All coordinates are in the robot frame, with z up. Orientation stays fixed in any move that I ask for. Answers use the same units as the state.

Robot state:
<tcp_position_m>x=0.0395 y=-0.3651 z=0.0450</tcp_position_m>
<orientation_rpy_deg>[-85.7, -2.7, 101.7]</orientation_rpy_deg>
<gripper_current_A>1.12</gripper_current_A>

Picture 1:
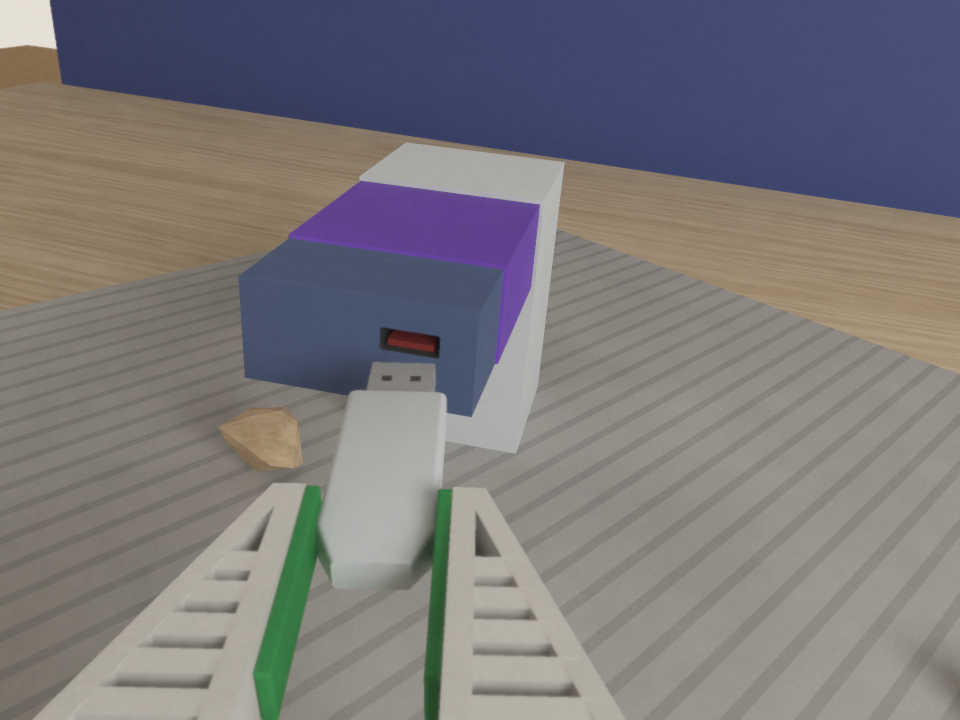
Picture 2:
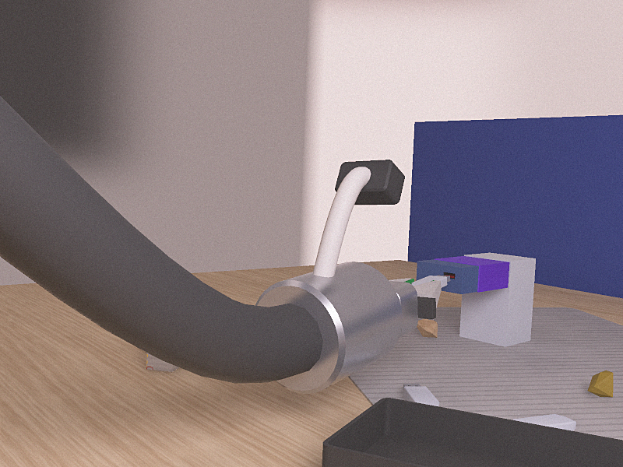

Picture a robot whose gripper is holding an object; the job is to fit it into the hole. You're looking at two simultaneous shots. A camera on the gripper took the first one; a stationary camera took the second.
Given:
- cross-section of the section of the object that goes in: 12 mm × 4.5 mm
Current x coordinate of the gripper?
0.0395
